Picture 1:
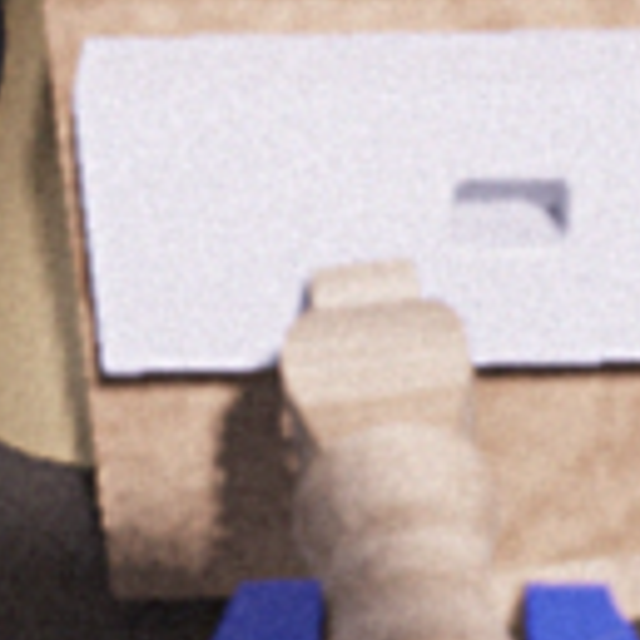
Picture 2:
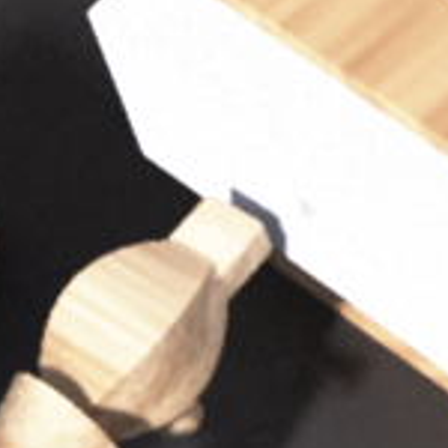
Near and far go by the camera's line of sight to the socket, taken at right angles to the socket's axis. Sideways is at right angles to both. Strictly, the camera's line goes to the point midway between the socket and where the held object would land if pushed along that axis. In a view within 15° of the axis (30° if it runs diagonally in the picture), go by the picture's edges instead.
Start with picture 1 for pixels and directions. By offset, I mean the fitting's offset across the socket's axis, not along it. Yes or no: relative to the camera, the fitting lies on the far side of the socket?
Yes
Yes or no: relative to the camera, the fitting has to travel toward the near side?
Yes
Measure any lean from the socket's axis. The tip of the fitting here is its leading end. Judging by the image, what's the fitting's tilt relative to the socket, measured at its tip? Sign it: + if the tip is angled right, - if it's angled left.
-3°
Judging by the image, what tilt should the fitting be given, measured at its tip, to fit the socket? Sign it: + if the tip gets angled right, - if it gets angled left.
3°
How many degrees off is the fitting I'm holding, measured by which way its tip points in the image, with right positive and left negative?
-3°
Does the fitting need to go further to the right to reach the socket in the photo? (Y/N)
Y
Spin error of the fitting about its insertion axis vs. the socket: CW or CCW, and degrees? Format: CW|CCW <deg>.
CCW 5
